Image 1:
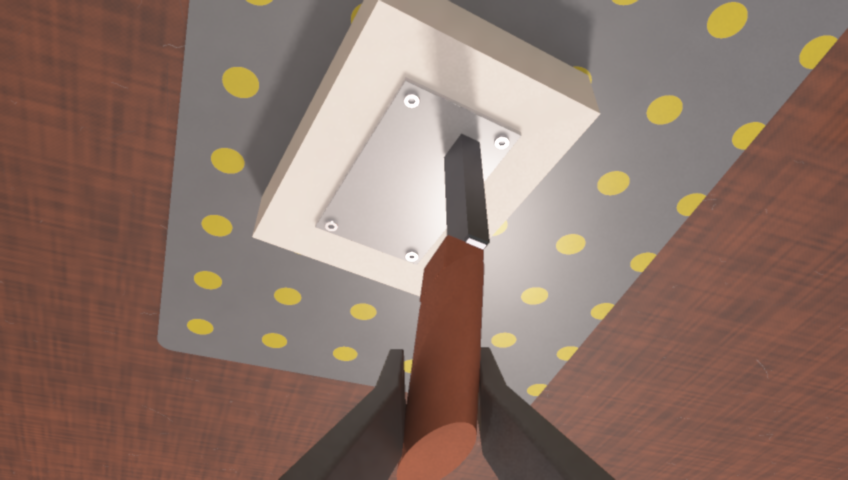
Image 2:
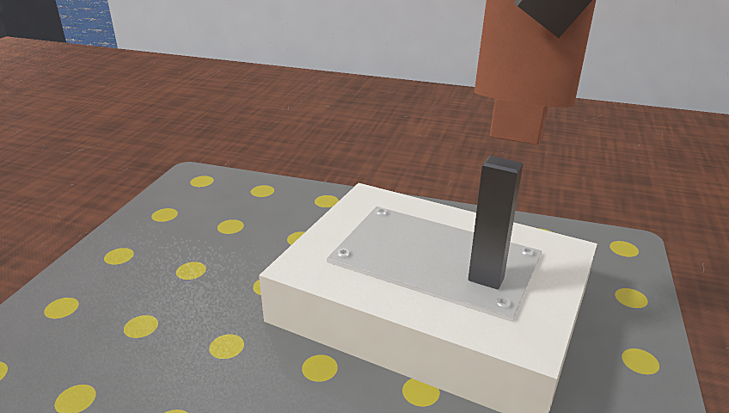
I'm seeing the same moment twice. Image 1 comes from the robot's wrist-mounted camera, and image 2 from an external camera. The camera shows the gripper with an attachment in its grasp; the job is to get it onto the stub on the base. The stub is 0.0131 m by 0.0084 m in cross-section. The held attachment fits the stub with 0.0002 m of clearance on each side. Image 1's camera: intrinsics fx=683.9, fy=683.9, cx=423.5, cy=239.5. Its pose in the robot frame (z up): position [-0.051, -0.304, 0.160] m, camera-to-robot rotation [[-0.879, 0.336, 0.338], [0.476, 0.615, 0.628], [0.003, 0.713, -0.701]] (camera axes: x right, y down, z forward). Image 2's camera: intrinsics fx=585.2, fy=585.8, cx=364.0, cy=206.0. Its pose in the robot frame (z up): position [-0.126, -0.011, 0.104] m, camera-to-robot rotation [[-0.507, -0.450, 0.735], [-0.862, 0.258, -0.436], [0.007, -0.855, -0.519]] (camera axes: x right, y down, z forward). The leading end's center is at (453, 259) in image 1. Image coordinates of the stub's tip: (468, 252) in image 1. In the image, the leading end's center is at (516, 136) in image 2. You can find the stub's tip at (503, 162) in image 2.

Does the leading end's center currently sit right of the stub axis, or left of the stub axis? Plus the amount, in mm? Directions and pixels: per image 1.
left, 5.0 mm

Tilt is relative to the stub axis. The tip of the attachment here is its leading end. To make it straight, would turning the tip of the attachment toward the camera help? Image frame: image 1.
Yes

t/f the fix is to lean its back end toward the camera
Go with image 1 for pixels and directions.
false

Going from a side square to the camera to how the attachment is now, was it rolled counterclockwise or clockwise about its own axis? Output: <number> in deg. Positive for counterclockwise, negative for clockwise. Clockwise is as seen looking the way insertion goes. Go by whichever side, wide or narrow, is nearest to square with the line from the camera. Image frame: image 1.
-23

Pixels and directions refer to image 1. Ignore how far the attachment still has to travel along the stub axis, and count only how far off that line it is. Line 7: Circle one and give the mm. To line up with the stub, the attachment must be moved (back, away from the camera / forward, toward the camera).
Back, away from the camera, 5.7 mm

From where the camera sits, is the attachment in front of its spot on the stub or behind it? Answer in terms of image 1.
in front

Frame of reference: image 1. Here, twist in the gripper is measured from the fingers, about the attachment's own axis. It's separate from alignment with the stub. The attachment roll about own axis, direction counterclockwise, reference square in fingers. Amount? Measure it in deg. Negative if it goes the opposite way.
-27

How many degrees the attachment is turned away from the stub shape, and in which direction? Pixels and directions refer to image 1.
4° counterclockwise

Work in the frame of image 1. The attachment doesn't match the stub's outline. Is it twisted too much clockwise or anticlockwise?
anticlockwise

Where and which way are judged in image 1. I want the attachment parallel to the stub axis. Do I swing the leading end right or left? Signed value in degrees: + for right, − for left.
-6
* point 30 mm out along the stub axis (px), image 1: (473, 325)
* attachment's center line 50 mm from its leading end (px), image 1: (440, 393)
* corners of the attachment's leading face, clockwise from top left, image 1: (447, 233), (485, 249), (459, 283), (422, 269)
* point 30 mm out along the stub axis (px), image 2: (514, 83)
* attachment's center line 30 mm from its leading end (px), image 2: (530, 53)
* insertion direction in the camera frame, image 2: [-0.01, 0.85, 0.52]
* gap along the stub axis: 8.1 mm
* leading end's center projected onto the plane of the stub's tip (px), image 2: (513, 155)
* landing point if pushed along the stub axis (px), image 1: (452, 241)

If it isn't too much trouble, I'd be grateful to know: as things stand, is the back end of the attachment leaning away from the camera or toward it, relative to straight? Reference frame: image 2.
Away

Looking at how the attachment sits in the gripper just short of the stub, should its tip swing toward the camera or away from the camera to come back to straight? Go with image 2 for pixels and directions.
Its tip should swing 6° away from the camera.

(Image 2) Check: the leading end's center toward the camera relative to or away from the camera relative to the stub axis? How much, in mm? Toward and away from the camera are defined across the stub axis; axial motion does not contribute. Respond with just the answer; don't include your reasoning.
away, 6.7 mm
